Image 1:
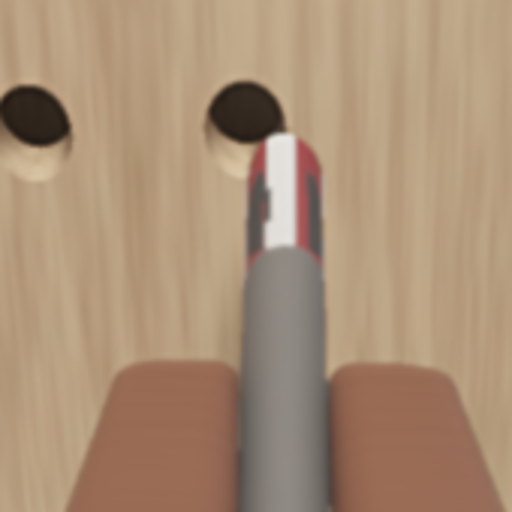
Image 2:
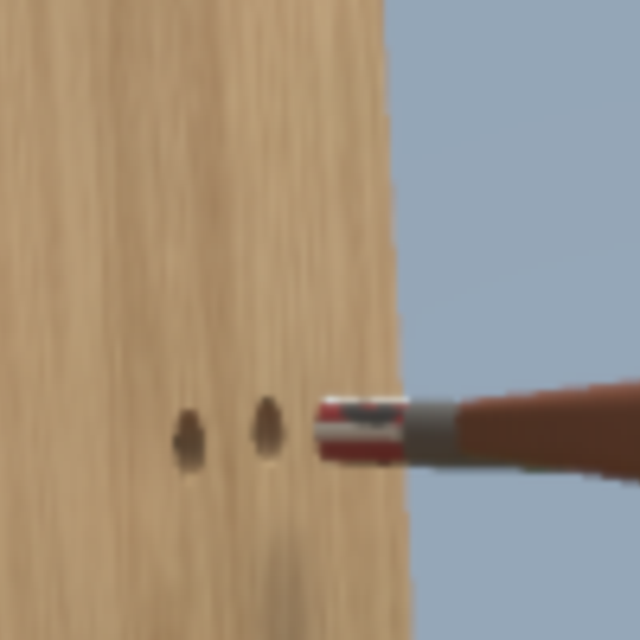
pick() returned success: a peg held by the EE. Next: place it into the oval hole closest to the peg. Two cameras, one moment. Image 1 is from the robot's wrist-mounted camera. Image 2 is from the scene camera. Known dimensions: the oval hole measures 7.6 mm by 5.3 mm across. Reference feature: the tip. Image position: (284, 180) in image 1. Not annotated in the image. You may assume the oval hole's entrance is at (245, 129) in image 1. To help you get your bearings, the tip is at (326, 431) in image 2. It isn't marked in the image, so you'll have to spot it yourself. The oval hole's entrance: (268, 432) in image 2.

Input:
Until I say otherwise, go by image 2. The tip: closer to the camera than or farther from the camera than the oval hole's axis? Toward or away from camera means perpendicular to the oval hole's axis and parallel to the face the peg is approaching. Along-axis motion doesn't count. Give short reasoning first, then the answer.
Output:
Image 2: tip at (326, 431), oval hole at (268, 432)
Image 1: tip at (284, 180), oval hole at (245, 129)
Let g be the gap along the axis, d the offset away from image 2's camera, and s the offset downward in image 2
s ≈ -0.2 mm
In image 2 it looks 6.1 mm out along the axis: 0.8 g + 0.59 d = 6.1
In image 1 it looks 2.5 mm across the axis (right is positive): 1.0 d - 0.07 s = 2.5
Solving: g = 5.8 mm, d = 2.5 mm
Answer: farther

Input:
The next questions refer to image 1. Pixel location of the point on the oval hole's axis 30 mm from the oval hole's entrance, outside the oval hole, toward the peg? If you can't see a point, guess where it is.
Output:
(240, 439)

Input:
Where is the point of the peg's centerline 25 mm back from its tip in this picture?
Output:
(283, 451)

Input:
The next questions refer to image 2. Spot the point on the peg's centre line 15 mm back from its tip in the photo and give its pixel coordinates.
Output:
(443, 435)

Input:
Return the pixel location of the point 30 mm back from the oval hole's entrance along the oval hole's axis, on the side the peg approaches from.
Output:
(505, 438)

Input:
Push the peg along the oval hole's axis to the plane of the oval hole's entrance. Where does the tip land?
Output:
(282, 430)

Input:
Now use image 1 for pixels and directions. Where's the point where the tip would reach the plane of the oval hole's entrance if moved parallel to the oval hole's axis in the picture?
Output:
(283, 129)
